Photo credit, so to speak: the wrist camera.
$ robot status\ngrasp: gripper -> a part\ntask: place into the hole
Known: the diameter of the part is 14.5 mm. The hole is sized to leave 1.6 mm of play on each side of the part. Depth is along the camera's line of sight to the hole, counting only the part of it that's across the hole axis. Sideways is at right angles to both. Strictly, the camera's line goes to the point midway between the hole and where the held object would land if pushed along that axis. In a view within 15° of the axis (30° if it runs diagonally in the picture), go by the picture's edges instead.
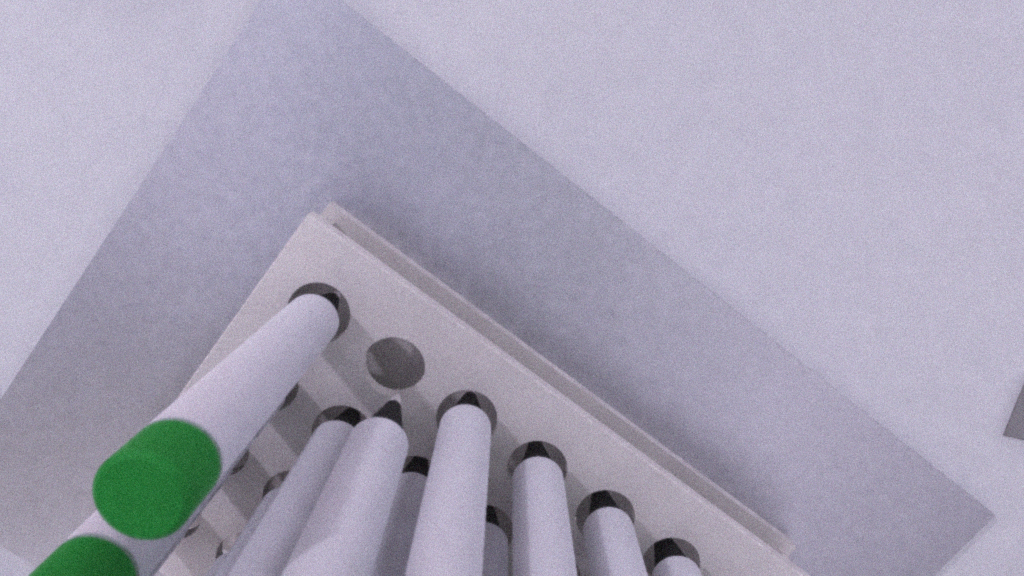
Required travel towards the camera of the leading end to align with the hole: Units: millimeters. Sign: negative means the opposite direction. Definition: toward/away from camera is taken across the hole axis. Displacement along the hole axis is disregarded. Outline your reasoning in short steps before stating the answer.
Leading end at (397, 396), hole at (393, 366)
Gap along the axis ≈ 2.3 mm
Pushed straight in, it lands at (398, 393)
Its miss has a component of 22.9 px farther from the camera
Scale that way ≈ 3.3 px/mm
Offset = 22.9 / 3.3 = 6.9 mm
Final answer: 6.9
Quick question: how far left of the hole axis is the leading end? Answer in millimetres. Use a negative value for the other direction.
-4.2
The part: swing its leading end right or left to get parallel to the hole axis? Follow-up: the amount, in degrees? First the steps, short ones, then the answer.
Leading end at (397, 396)
50 mm back along its center line: (363, 483)
If it were straight, that would be at (363, 481)
The difference has a component of 1.2 px right
At about 4.6 px/mm, that's 1.2 / 4.6 = 0.3 mm
Its back end leans asin(0.3 / 50) = 0° that way
Final answer: 0°
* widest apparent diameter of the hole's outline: 63 px
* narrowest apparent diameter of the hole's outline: 58 px
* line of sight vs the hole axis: 21°
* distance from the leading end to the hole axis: 8.1 mm
